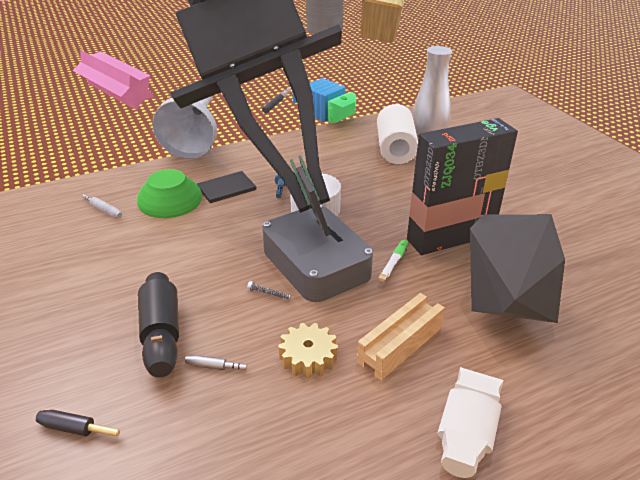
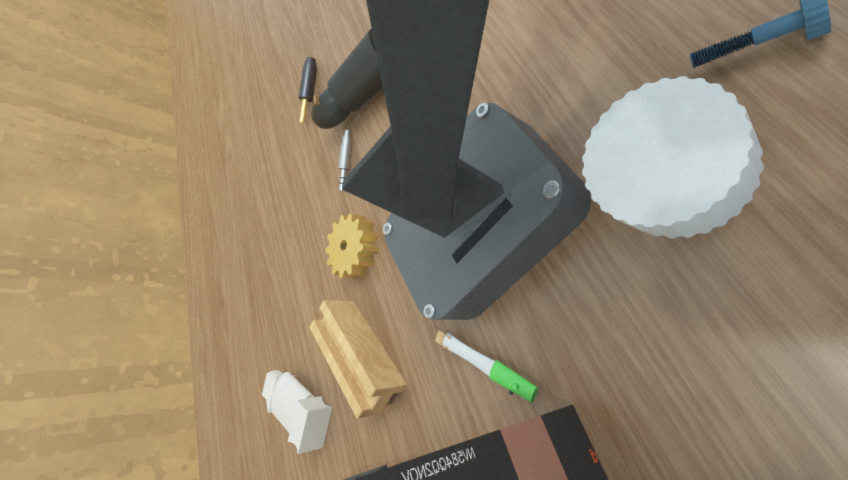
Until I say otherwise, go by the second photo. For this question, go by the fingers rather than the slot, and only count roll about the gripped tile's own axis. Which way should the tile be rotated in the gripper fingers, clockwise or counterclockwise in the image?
Clockwise

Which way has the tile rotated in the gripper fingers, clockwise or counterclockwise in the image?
Counterclockwise

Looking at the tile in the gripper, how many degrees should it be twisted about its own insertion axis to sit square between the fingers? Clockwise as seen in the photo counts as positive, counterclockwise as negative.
3°

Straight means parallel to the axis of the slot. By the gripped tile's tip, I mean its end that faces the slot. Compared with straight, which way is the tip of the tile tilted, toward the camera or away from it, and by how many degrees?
Toward the camera, 15°

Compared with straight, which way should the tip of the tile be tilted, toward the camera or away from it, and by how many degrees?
Away from the camera, 15°

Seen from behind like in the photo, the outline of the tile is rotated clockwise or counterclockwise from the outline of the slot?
clockwise

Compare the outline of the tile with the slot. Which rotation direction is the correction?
Counterclockwise

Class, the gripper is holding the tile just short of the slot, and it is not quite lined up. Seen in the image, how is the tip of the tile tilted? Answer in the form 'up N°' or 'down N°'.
down 10°

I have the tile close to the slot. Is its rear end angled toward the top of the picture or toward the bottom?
Top

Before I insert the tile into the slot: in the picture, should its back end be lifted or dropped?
Dropped

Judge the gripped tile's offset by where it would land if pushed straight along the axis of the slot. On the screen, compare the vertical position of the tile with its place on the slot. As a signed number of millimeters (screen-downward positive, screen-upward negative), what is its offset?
-6 mm

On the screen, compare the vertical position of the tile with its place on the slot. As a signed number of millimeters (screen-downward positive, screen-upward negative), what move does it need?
+6 mm
